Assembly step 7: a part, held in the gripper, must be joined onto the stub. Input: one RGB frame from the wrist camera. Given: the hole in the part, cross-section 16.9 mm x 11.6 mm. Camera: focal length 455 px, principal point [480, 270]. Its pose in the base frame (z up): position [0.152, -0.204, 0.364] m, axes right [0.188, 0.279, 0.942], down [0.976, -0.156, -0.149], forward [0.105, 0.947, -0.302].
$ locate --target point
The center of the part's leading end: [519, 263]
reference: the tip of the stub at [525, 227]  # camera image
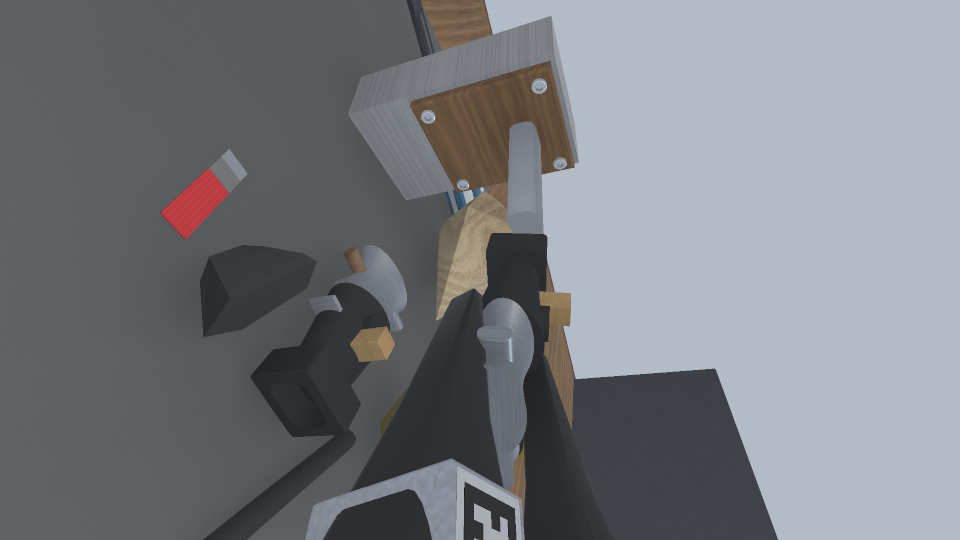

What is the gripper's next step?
Swing the part's rear end 5.0° to the right and 20.9° further from the camera, pivoting on its leading end. Roll it 13.6° anticlockwise, as seen from its rear end. Move the part 2.2 mm to the right and 2.0 mm nearer to the camera. Then push it straight on.

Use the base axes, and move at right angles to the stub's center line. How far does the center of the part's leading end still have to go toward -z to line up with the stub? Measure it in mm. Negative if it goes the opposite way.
-2.6

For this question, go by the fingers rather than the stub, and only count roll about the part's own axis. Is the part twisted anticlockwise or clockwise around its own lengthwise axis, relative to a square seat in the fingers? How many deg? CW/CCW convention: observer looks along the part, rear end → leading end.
clockwise, 30.7°

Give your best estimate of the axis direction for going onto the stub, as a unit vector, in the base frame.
[-0.73, 0.69, 0.00]

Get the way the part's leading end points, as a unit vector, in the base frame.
[-0.42, 0.91, -0.01]
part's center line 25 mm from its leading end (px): [511, 311]
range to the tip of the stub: 16.0 cm
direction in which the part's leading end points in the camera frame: [0.16, -0.55, 0.82]
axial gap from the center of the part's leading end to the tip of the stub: 14.4 mm
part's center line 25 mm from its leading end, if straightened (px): [518, 330]
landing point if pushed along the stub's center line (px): [519, 230]
